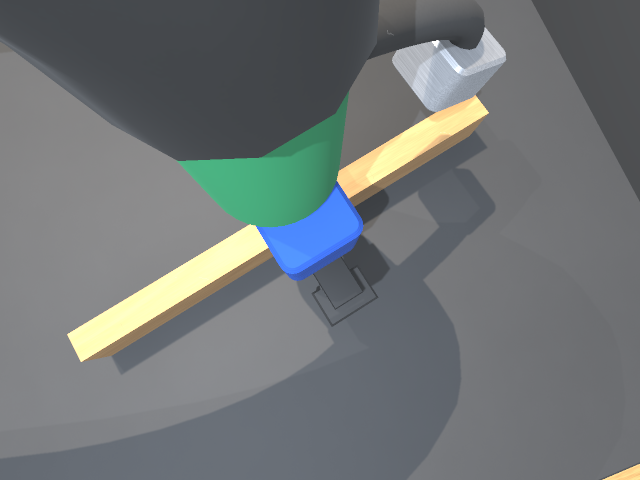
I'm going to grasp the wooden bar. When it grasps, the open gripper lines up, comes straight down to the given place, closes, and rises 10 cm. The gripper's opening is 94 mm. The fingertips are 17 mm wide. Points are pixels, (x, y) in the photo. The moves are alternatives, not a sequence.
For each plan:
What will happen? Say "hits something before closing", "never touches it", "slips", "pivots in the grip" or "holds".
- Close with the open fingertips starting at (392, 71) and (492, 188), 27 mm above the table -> holds
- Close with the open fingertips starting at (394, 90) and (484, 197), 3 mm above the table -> holds
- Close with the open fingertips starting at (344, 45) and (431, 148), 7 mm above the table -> hits something before closing
